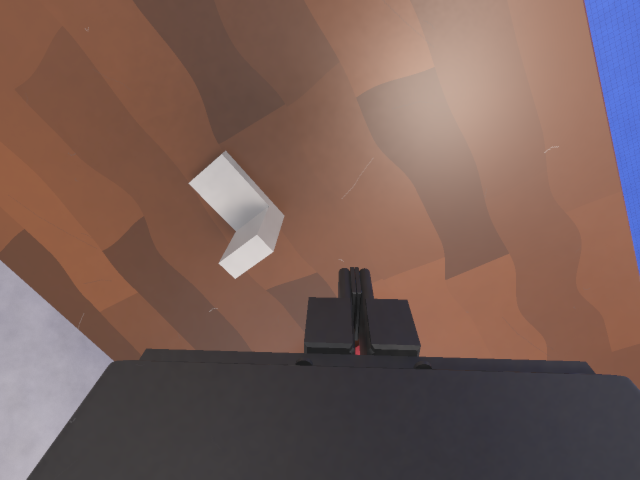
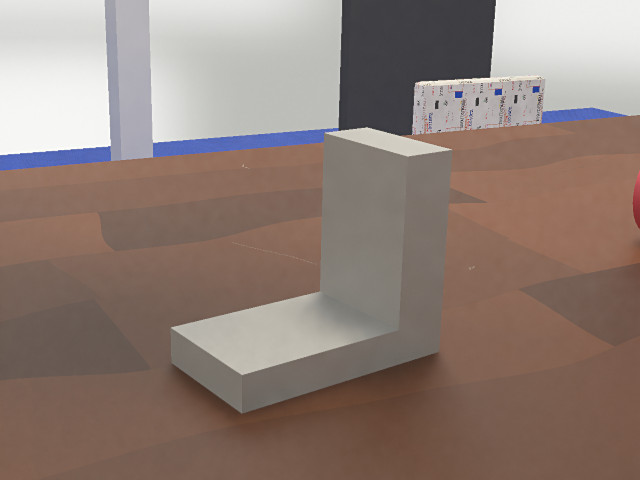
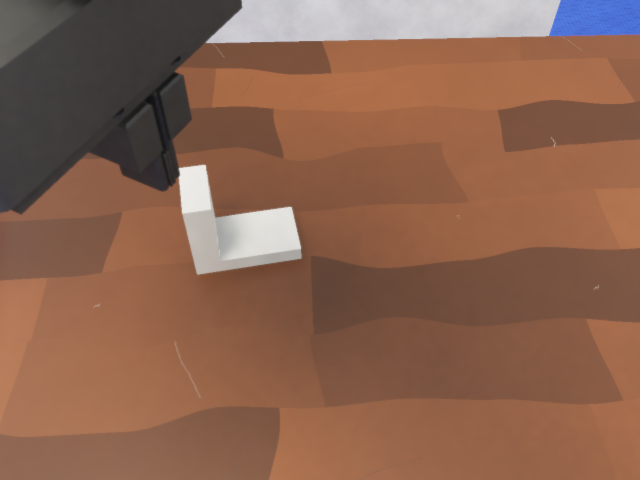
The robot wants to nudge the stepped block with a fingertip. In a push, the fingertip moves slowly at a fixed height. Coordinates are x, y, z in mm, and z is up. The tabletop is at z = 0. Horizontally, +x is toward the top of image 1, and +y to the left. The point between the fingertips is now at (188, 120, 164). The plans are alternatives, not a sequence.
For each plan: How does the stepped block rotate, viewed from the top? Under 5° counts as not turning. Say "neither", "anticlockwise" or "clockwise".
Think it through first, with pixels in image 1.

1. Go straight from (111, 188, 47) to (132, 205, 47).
Center of mass: (245, 220)
Path: (259, 280) to (237, 258)
Looking along the push, its line passes 16 mm left of the center of mass.
Pushing on the left turns it clockwise.
Answer: clockwise

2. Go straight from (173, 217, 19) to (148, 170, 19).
Center of mass: (245, 220)
Path: (224, 197) to (284, 226)
Looking along the push, its line passes 9 mm left of the center of mass.
Pushing on the left turns it clockwise.
Answer: clockwise

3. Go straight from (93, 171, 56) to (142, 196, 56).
Center of mass: (245, 220)
Path: (280, 305) to (244, 253)
The line of the push goes through the center of mass.
That leaves almost no lever to turn it.
Answer: neither
